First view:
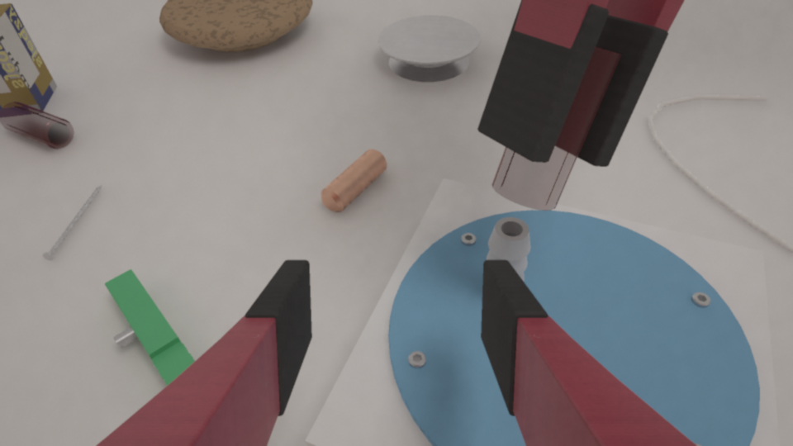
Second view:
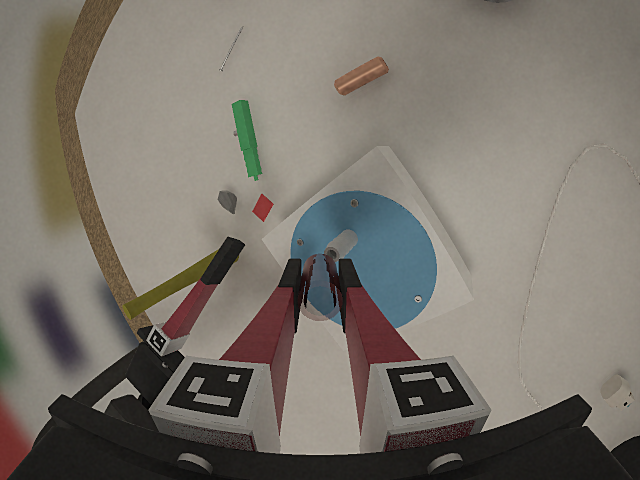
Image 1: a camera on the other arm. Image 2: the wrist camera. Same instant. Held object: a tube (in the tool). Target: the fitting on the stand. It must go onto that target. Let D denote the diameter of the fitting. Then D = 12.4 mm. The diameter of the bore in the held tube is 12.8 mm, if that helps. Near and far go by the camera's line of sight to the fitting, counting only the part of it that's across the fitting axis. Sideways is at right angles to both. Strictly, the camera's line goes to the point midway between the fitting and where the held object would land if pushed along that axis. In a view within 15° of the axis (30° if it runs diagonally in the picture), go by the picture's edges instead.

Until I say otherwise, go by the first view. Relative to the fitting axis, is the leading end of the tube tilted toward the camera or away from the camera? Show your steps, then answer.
If it were straight, the tube would be seen about 49° from end-on
It's seen about 74° from end-on
Its rear end leans 74 - 49 = 25° away from the camera, so its leading end points toward the camera
So: Toward
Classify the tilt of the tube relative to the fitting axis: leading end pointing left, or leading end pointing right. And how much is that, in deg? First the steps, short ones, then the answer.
Leading end at (523, 195)
10 mm back along its center line: (537, 160)
If it were straight, that would be at (528, 166)
The difference has a component of 8.0 px right
At about 4.03 px/mm, that's 8.0 / 4.03 = 2.0 mm
Its rear end leans asin(2.0 / 10) = 12° that way, so its leading end points left
So: Left, 12°
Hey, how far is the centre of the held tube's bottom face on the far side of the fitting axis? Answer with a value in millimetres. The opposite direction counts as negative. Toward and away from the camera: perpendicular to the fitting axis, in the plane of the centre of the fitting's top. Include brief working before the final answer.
The first view: leading end at (523, 195), fitting at (511, 228)
The second view: leading end at (320, 269), fitting at (331, 254)
Let g be the gap along the axis, d the offset away from the first view's camera, and s the offset to the right in the first view
s ≈ 1.6 mm
In the first view it looks 9.1 mm out along the axis: 0.71 g + 0.71 d - 0.01 s = 9.1
In the second view it looks 9.8 mm out along the axis: 0.54 g - 0.84 d + 0.04 s = 9.8
Solving: g = 14.9 mm, d = -2.0 mm
So: -2.0
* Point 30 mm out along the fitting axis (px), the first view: (525, 144)
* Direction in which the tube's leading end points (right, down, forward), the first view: [-0.26, 0.88, 0.40]
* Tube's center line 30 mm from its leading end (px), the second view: (320, 291)
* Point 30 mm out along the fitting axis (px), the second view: (306, 278)
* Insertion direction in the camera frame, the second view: [0.43, -0.32, 0.84]
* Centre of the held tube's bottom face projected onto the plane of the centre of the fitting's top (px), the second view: (331, 258)
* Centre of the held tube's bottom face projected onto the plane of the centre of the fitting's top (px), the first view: (516, 234)
